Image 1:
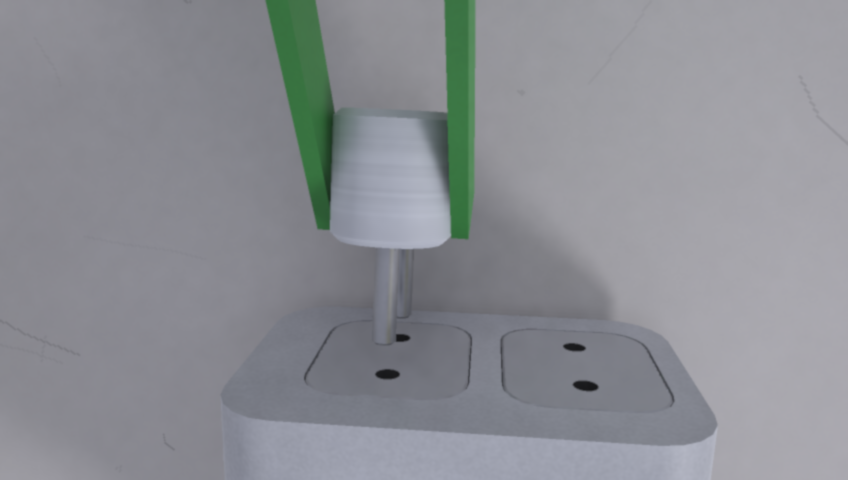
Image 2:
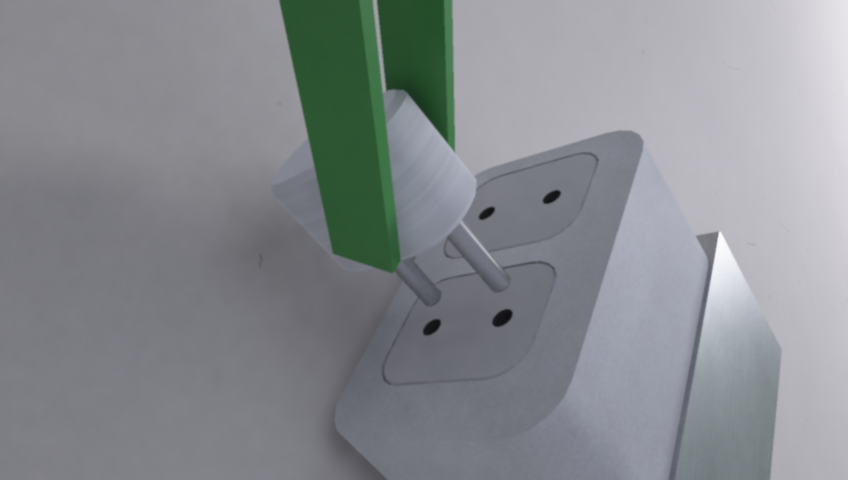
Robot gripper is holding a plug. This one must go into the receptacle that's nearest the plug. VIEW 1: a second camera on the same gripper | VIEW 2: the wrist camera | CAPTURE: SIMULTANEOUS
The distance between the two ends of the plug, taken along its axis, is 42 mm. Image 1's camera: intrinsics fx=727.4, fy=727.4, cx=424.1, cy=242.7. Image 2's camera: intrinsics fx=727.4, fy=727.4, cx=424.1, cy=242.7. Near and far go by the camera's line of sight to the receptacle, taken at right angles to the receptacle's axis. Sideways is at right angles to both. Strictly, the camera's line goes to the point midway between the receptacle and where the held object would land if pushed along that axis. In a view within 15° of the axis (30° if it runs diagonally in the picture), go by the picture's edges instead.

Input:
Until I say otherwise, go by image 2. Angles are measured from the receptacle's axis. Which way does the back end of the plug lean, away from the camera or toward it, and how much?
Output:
Away from the camera, 4 degrees.
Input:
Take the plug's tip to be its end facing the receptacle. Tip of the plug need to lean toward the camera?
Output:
No
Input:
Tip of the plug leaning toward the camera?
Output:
Yes
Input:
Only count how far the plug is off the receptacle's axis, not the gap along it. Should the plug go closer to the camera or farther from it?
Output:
Farther
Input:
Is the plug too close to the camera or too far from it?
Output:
Too close
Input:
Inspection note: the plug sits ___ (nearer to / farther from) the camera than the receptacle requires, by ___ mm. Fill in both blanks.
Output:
Nearer to, 4 mm
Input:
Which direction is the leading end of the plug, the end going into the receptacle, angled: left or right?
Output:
right
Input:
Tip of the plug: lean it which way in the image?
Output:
Left
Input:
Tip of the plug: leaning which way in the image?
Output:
Right
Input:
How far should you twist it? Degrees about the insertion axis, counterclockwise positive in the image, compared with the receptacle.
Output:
+3
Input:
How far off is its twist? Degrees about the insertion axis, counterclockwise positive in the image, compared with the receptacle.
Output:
-3
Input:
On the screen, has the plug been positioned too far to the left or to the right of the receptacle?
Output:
It has been positioned too far to the right.
